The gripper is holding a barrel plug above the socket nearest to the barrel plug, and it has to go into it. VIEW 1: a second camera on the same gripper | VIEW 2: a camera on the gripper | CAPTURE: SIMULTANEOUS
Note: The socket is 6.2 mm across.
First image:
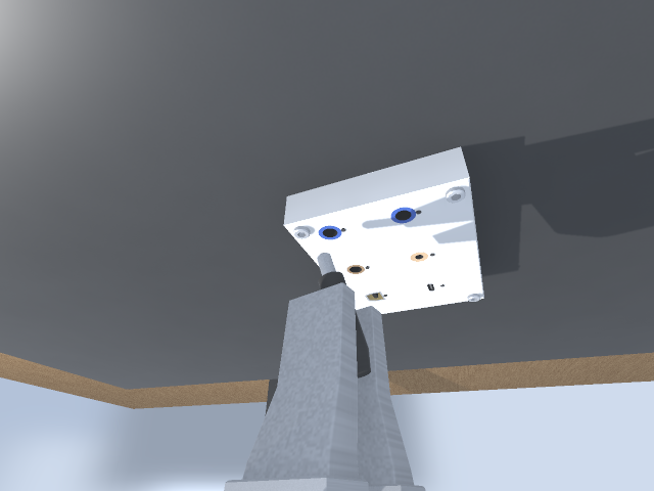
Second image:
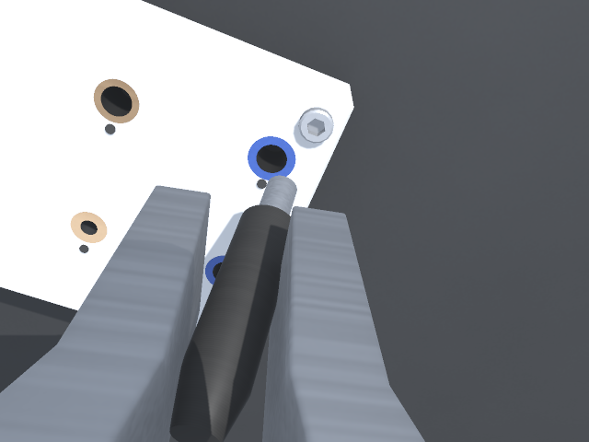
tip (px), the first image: [323, 255]
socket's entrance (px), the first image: [330, 232]
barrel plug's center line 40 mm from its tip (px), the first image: [354, 352]
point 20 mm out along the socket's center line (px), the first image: [329, 275]
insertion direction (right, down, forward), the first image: [0.01, -0.83, 0.56]
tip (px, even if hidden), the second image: [283, 184]
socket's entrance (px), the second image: [271, 159]
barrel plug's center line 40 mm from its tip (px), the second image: [214, 383]
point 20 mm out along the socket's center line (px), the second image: [262, 207]
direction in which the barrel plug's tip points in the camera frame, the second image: [0.20, -0.68, 0.70]
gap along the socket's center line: 12.3 mm
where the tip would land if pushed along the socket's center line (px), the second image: [286, 157]
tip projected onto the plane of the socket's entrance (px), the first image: [324, 230]

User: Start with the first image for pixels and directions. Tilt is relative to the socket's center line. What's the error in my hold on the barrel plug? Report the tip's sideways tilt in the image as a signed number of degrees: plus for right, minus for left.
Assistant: -16.2°

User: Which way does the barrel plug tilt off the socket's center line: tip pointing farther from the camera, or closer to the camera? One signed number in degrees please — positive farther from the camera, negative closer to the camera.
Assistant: 2.5

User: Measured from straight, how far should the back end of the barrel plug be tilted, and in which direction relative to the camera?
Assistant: 2.5°, away from the camera

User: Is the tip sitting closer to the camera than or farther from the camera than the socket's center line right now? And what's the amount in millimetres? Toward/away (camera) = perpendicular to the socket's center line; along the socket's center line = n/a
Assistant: closer, 1.8 mm

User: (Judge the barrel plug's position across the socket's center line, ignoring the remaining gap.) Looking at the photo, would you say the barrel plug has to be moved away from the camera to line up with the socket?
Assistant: Yes
